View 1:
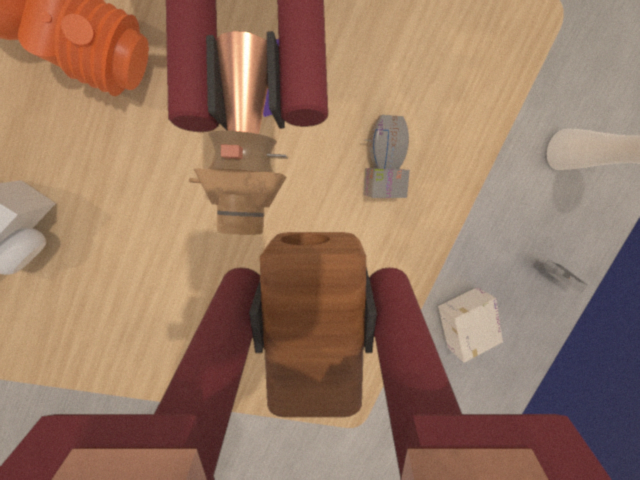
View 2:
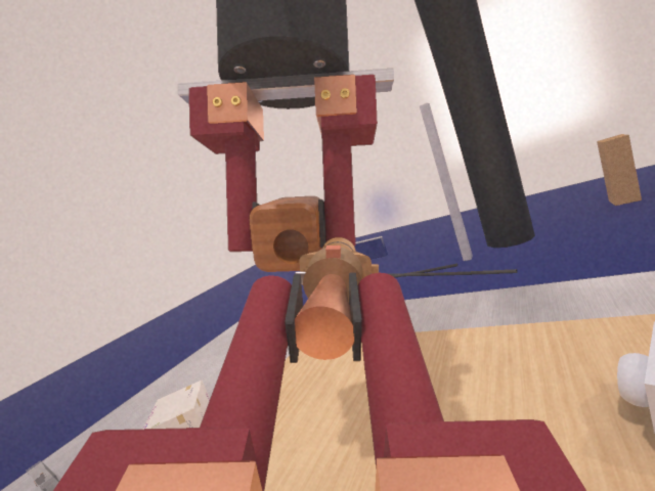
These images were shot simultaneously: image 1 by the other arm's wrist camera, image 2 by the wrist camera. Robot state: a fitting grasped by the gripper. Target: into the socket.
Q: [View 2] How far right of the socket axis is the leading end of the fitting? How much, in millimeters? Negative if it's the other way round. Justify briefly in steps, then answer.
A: Tip at [339, 252], socket at [290, 246]
Gap along the axis ≈ 1.1 mm
Pushed straight in, it lands at [339, 252]
Its miss has a component of 48.3 px right
Scale that way ≈ 2.49 px/mm
Offset = 48.3 / 2.49 = 19.4 mm
Final answer: 19.4
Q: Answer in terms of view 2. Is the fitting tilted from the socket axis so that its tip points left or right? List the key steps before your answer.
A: Tip at [339, 252]
50 mm back along its center line: [323, 328]
If it were straight, that would be at [333, 301]
The difference has a component of 9.5 px left
At about 4.01 px/mm, that's 9.5 / 4.01 = 2.4 mm
Its rear end leans asin(2.4 / 50) = 3° that way, so its tip points right
Final answer: right
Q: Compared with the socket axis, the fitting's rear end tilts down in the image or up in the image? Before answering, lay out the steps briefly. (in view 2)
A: Tip at [339, 252]
50 mm back along its center line: [323, 328]
If it were straight, that would be at [333, 301]
The difference has a component of 28.3 px down in the image
At about 3.74 px/mm, that's 28.3 / 3.74 = 7.6 mm
Its rear end leans asin(7.6 / 50) = 9° that way, so its tip points up in the image
Final answer: down
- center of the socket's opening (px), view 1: [305, 238]
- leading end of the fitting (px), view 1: [240, 232]
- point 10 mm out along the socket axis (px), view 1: [304, 204]
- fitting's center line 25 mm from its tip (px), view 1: [243, 146]
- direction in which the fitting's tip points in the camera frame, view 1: [-0.06, 0.99, 0.08]
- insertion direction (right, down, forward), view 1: [0.00, 0.97, 0.23]
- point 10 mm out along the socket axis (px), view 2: [286, 252]
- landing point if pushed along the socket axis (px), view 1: [240, 236]
